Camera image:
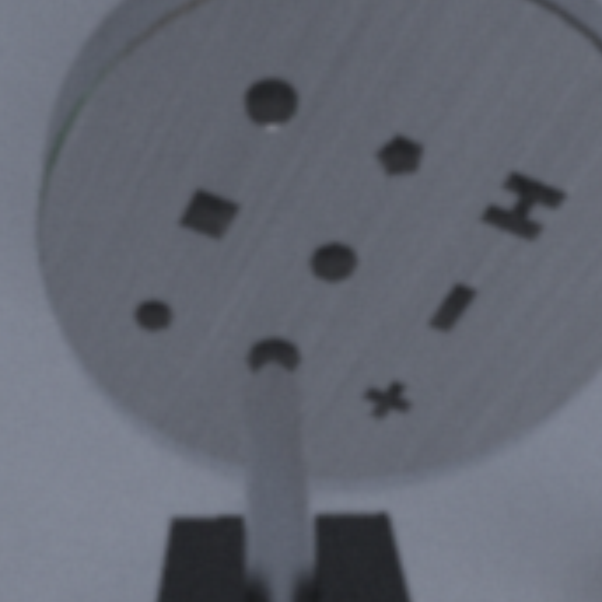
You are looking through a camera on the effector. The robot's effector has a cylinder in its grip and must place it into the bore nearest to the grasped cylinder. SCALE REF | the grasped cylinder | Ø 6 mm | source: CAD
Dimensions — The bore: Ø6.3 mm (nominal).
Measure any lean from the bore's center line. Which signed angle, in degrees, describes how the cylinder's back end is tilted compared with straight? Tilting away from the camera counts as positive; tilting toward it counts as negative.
-2°
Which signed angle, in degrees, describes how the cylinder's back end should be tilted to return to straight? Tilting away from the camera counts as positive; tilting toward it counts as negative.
+2°
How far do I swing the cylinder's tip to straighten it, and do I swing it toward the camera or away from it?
2°, toward the camera
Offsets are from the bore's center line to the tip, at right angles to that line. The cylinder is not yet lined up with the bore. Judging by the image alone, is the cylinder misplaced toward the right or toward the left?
Toward the left
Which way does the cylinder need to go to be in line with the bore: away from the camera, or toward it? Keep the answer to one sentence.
It needs to go toward the camera.
